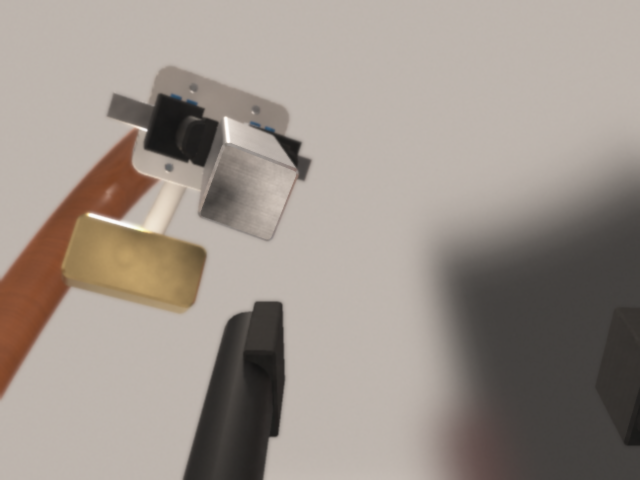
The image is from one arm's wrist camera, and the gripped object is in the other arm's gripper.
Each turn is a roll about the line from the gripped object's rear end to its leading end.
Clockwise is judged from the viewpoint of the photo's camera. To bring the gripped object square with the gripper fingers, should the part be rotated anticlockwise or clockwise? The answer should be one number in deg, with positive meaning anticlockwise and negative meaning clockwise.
2.2
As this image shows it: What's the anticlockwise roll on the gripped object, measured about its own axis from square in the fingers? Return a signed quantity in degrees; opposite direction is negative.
-2.2
